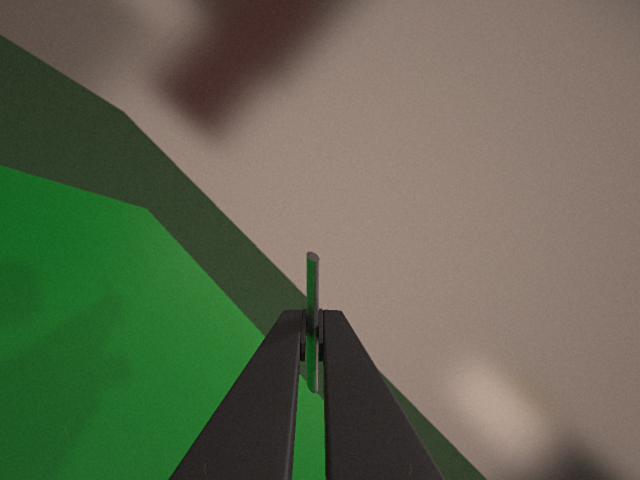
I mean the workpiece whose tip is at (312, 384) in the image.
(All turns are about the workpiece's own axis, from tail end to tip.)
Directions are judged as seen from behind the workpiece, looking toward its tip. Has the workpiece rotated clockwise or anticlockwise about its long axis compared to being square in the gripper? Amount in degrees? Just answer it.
15.2° anticlockwise
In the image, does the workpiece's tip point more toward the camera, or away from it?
Away
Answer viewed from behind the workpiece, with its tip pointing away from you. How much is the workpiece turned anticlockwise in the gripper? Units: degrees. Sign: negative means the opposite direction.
15.2
